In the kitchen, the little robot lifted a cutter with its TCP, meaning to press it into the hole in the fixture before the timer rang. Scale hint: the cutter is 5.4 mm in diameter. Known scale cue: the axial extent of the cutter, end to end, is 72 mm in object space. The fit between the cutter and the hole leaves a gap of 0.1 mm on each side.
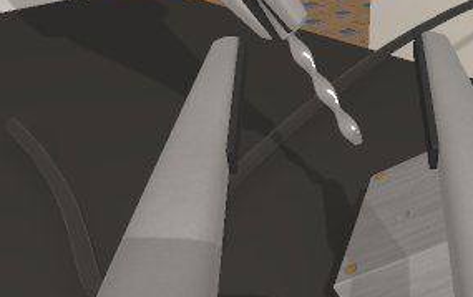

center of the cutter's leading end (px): [358, 142]
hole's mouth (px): [402, 216]
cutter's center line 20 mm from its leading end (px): [324, 89]
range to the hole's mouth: 26.7 cm
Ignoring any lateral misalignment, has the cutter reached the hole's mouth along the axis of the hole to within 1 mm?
no
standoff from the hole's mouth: 29 mm
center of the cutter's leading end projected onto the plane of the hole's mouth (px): [402, 216]
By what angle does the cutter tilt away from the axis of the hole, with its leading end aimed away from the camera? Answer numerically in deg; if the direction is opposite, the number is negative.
-3
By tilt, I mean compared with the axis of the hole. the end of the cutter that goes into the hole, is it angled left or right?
right
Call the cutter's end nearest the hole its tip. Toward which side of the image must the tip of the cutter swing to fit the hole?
Left
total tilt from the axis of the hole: 4°
